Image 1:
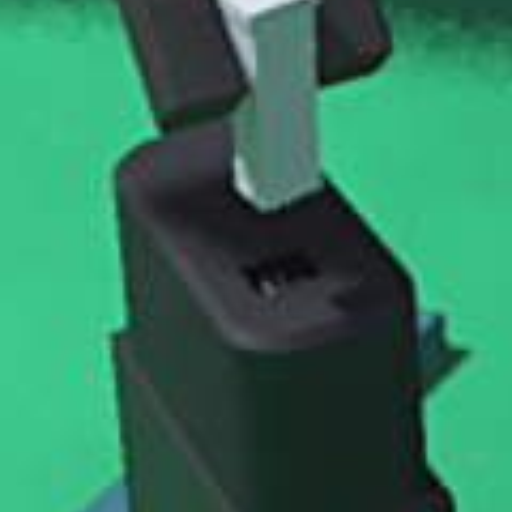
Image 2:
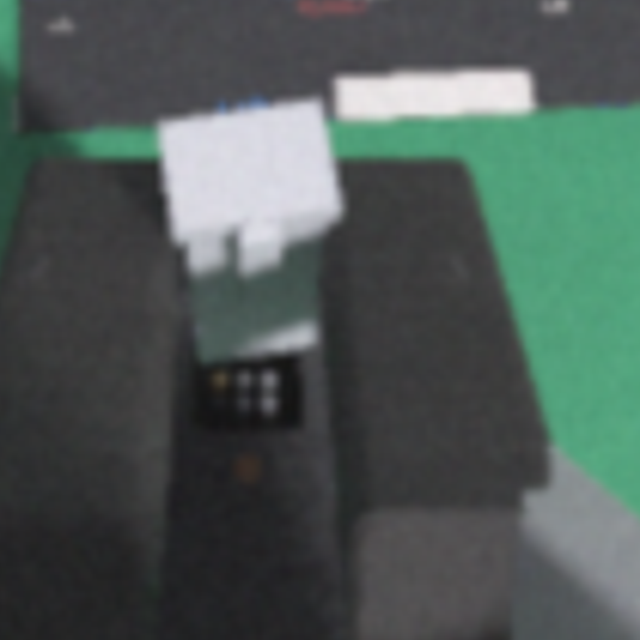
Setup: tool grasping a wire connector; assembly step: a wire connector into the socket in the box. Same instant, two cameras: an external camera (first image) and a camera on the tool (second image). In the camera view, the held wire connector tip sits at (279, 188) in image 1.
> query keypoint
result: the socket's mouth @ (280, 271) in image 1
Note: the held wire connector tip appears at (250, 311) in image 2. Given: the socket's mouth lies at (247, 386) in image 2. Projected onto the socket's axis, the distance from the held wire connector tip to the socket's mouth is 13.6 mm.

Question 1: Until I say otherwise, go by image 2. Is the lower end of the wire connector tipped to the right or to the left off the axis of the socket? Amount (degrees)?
right, 0.2 degrees
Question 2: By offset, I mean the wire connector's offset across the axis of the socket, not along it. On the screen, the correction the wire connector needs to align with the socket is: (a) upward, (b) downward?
(b) downward
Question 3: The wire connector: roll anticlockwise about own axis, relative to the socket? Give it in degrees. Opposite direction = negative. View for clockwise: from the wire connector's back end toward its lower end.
9.1
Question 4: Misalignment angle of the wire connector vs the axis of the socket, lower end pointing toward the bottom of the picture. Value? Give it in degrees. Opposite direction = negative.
3.3
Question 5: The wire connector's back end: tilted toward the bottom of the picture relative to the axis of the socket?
no
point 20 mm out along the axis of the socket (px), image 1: (269, 134)
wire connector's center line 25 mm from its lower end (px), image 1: (270, 16)
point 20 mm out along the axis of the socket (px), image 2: (247, 326)
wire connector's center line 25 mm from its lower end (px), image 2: (248, 187)
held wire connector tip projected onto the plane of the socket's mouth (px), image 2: (250, 353)
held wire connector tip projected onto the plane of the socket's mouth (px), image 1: (286, 282)
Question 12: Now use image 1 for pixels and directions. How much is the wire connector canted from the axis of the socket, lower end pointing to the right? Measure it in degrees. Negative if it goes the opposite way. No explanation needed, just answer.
-1.3
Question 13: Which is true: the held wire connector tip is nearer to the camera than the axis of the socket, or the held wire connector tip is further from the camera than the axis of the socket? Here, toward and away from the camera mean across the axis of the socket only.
nearer
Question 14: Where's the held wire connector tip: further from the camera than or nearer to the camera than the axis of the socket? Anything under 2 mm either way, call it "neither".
nearer
